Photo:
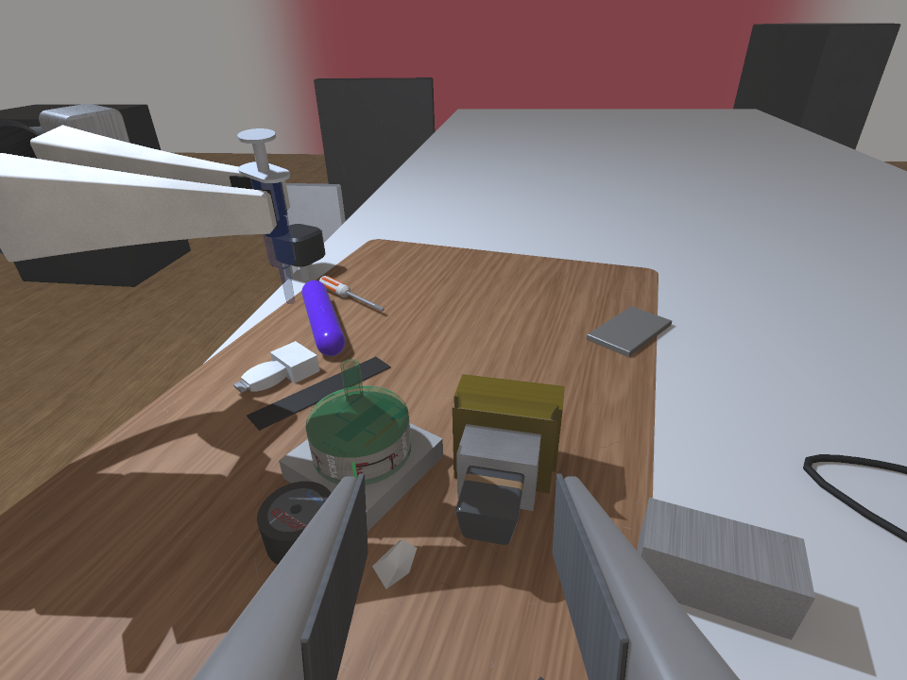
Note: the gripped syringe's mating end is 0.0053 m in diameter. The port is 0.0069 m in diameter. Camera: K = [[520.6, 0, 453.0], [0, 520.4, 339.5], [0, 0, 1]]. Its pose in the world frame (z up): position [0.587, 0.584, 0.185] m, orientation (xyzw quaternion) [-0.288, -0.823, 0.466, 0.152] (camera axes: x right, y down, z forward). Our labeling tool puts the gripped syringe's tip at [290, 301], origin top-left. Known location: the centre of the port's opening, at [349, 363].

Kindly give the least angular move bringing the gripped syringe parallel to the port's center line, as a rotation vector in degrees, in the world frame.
[7, -3, 0]

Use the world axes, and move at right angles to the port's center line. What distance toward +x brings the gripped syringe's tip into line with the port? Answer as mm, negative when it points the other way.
-14.4

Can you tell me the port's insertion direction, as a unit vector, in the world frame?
[0.00, 0.00, -1.00]

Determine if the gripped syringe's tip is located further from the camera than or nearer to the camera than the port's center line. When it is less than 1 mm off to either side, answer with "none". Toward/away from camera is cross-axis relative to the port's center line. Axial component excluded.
Further

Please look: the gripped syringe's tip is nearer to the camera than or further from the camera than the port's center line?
Further

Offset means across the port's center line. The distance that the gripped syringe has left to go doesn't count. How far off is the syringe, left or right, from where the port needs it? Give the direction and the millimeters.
23.3 mm left

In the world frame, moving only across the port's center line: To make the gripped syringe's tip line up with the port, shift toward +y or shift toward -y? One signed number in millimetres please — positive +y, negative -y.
27.7

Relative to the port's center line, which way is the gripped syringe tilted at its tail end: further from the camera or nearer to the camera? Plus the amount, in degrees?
8 degrees nearer

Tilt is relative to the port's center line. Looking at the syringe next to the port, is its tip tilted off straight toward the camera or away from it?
Its tip is tilted off away from the camera.

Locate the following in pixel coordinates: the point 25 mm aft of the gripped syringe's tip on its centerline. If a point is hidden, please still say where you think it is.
[281, 258]

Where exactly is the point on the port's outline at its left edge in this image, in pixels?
[343, 365]

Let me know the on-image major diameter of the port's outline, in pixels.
14

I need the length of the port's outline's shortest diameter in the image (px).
7

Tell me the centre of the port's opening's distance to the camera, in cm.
27.2 cm

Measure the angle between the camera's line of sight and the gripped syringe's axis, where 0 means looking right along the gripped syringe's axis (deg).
57

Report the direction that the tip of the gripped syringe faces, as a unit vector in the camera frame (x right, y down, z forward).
[-0.02, 0.78, 0.62]

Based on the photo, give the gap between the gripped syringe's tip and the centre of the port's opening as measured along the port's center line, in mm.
29.4

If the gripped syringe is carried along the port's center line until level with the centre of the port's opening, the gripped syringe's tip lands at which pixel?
[300, 351]

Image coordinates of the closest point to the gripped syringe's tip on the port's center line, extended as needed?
[342, 313]

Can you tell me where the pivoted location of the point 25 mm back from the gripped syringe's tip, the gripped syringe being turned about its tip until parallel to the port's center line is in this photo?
[281, 255]
